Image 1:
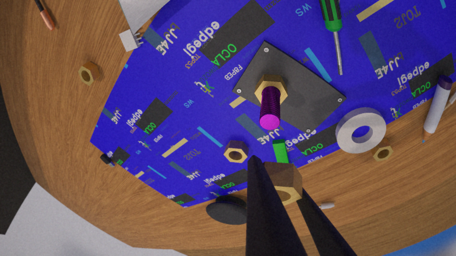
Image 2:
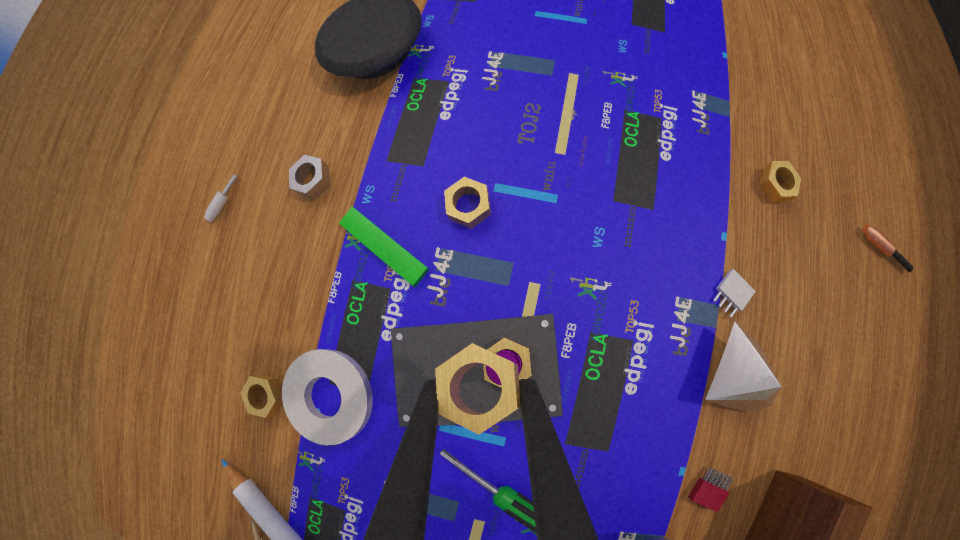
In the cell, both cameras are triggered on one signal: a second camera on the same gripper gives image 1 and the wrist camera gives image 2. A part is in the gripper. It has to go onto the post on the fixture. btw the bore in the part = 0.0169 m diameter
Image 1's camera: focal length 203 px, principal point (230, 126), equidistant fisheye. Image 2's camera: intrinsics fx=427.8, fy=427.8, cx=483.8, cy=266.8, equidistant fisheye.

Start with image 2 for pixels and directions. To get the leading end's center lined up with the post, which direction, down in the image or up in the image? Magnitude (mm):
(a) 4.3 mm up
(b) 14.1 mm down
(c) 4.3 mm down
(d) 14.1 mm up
a

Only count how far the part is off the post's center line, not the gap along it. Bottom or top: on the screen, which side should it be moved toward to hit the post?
top

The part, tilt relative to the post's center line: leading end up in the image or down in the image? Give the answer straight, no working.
down

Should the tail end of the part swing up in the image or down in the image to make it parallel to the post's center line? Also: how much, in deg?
down, 6°

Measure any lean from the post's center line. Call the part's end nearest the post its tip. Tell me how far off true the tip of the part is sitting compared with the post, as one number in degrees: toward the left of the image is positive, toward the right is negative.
-4°

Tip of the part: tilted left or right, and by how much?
Right by 4°
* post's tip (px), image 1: (269, 122)
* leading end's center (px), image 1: (276, 174)
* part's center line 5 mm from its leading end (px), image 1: (276, 182)
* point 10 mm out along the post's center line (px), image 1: (269, 131)
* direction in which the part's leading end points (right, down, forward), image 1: [0.18, -0.74, 0.65]
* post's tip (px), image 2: (502, 368)
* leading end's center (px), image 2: (482, 388)
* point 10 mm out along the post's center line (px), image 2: (501, 370)
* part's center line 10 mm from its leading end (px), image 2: (477, 388)
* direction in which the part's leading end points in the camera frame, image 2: [0.17, 0.28, 0.95]
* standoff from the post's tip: 46.1 mm
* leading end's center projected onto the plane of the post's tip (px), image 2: (493, 378)
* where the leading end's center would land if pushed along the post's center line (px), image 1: (278, 121)
